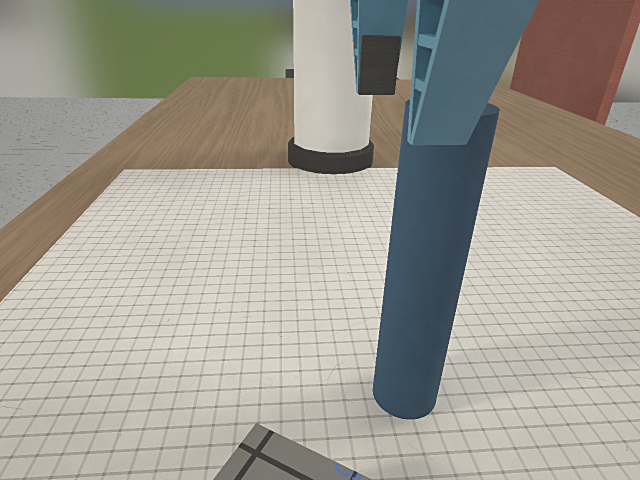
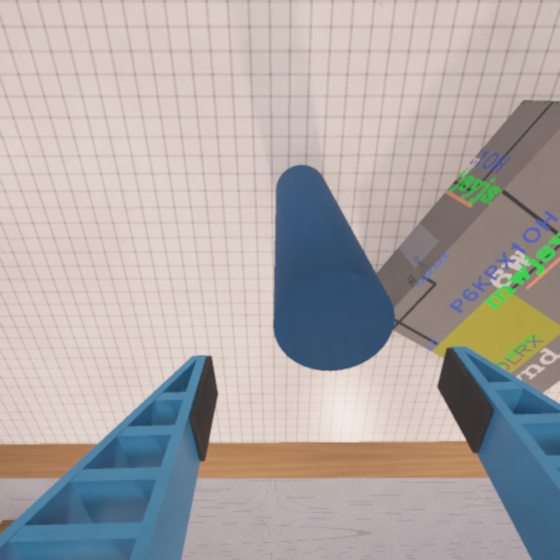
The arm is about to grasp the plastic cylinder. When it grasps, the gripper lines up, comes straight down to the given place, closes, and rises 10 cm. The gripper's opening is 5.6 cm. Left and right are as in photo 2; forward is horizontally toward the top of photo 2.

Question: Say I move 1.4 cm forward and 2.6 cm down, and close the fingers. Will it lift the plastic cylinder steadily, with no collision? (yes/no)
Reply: yes

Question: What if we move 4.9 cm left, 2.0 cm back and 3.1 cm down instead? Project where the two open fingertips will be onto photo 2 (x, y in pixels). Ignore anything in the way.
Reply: (95, 356) and (252, 351)

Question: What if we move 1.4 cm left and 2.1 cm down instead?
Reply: (181, 324) and (365, 318)

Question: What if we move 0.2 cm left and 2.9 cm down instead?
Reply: (224, 309) and (397, 303)
